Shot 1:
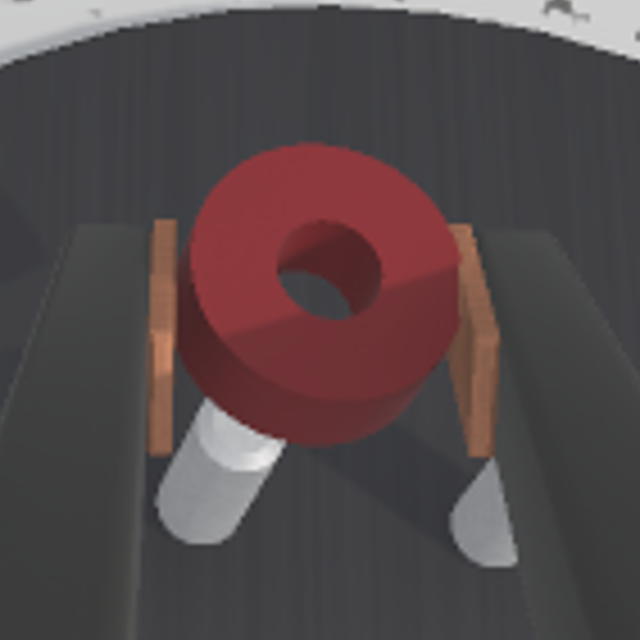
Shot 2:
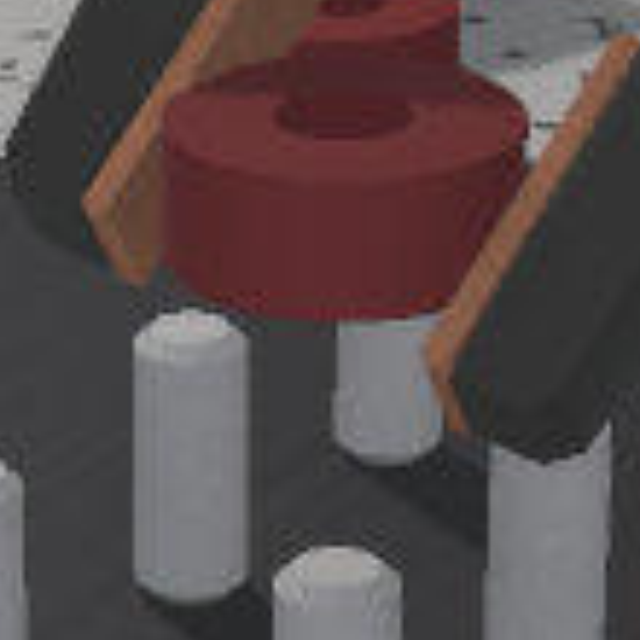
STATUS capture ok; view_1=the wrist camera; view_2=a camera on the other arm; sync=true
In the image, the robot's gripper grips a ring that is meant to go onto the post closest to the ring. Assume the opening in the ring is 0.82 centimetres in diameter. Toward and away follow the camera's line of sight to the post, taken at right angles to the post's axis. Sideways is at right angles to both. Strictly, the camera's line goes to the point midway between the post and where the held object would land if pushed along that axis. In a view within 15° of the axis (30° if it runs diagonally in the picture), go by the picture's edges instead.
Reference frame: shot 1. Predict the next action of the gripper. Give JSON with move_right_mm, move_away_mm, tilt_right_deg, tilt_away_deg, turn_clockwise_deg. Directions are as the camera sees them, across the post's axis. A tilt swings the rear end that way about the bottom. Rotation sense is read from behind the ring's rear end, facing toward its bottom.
{"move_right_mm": 0.0, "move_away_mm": -0.1, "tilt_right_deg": 0, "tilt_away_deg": 0, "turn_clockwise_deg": 0}
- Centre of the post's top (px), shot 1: x=244, y=423
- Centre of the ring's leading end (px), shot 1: x=301, y=319
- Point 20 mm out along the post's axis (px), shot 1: x=302, y=319
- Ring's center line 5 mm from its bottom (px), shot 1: x=317, y=290
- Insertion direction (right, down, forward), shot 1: [-0.23, 0.49, 0.84]
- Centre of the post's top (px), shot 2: x=337, y=566
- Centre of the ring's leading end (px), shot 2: x=341, y=256
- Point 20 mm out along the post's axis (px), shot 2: x=341, y=254
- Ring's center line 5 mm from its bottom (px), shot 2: x=342, y=174
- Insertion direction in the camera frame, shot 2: [0.03, 0.88, 0.48]
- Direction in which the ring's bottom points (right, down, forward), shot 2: [0.03, 0.88, 0.48]
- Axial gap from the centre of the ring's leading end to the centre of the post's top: 19.9 mm
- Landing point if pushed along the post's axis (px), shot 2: x=336, y=566
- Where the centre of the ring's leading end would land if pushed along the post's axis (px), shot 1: x=244, y=422
